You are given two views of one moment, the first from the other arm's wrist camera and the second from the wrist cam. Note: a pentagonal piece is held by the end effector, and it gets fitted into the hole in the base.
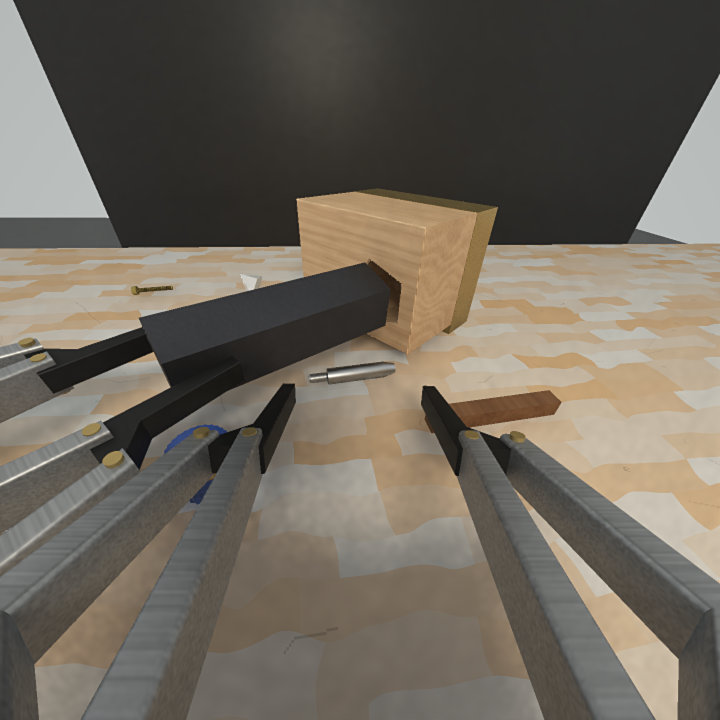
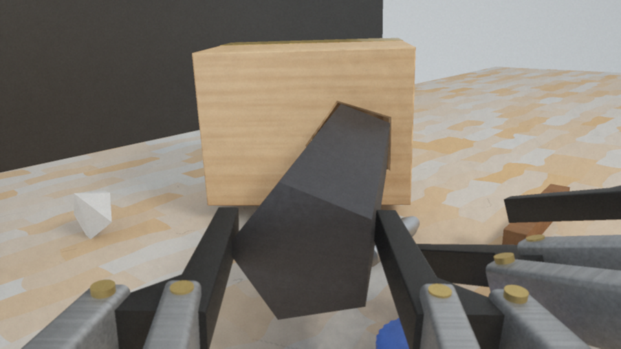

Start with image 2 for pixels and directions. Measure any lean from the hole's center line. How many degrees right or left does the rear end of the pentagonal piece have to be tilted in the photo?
7° right.

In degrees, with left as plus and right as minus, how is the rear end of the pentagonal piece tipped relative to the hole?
+7°

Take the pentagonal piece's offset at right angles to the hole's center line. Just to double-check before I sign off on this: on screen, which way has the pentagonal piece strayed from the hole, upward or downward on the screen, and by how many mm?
Upward, 1.3 mm

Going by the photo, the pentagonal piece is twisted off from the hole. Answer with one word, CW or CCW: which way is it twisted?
CW
